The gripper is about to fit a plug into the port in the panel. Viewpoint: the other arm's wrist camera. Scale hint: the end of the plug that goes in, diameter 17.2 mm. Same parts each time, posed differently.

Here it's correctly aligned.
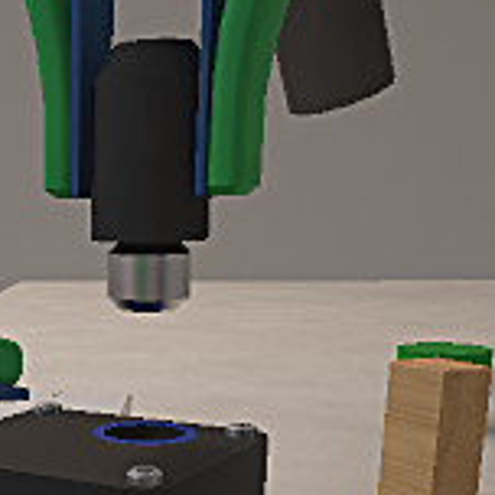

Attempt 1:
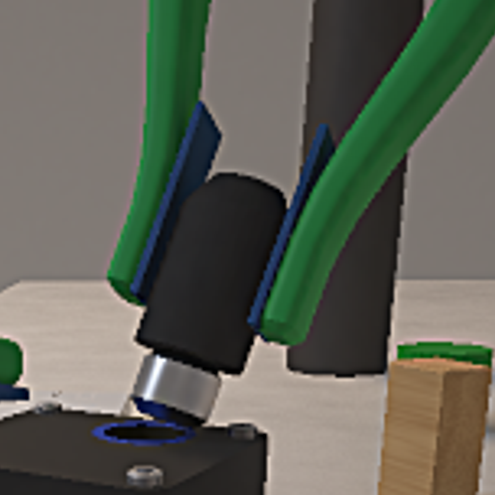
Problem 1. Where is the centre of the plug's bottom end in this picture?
(164, 420)
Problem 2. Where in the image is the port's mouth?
(144, 432)
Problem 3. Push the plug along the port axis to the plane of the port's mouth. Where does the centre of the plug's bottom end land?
(164, 435)

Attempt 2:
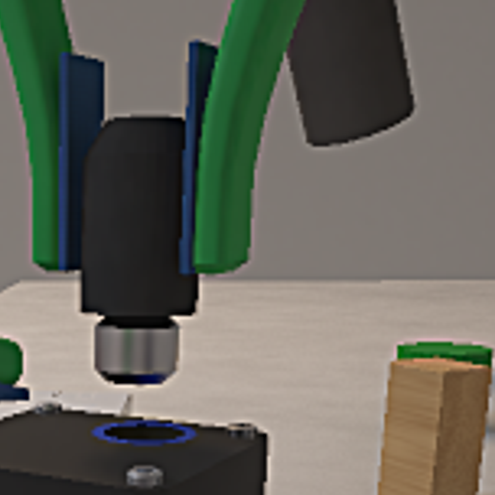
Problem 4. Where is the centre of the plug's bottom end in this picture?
(134, 381)
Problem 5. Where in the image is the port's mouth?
(144, 432)
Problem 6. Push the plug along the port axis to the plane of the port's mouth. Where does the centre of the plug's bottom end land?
(133, 438)

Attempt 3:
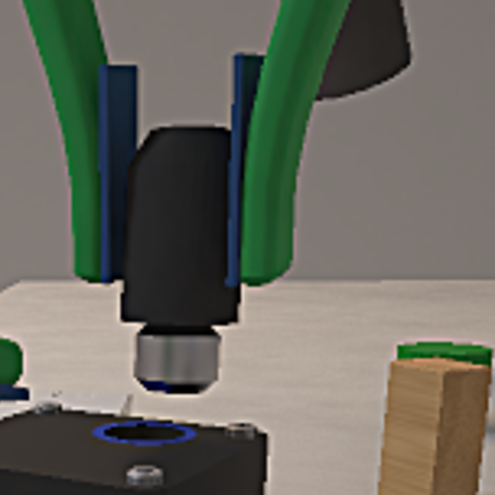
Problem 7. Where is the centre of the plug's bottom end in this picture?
(174, 390)
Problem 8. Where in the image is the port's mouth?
(144, 432)
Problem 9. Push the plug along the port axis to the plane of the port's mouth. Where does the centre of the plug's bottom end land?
(173, 438)

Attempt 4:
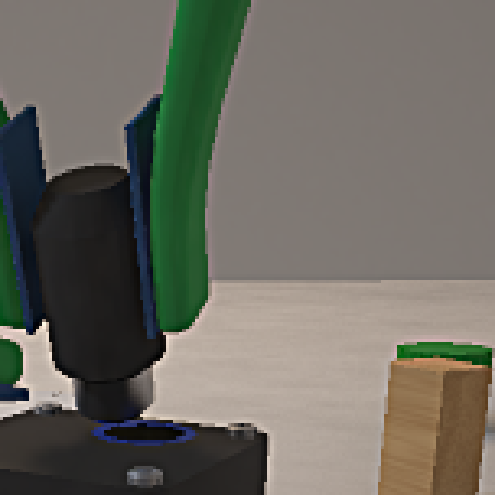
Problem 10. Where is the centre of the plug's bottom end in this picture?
(116, 410)
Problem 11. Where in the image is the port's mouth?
(144, 432)
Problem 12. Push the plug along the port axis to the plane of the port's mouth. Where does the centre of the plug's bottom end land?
(116, 430)

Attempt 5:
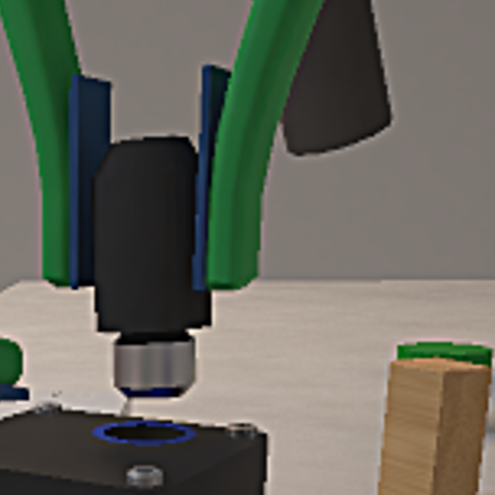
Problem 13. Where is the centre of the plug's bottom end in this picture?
(154, 395)
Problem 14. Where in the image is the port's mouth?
(144, 432)
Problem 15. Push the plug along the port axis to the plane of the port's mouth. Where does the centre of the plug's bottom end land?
(153, 435)

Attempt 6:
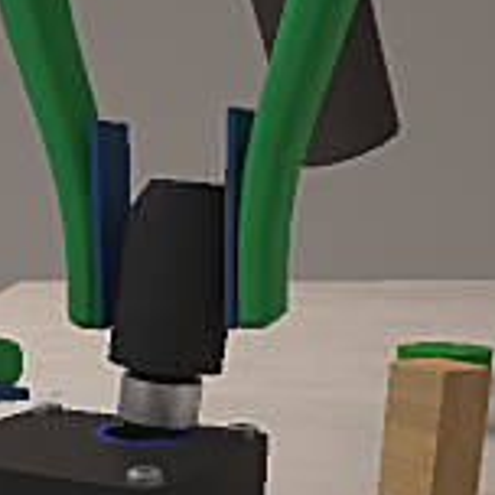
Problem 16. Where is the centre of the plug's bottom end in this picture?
(155, 430)
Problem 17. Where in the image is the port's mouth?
(144, 432)
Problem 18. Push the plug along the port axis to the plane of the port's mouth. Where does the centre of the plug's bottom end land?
(155, 433)

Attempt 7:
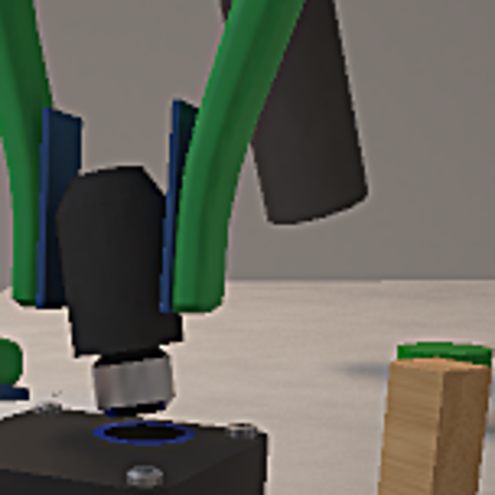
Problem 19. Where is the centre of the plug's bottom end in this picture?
(137, 413)
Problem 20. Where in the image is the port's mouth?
(144, 432)
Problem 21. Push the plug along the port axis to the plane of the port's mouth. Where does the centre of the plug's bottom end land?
(136, 429)
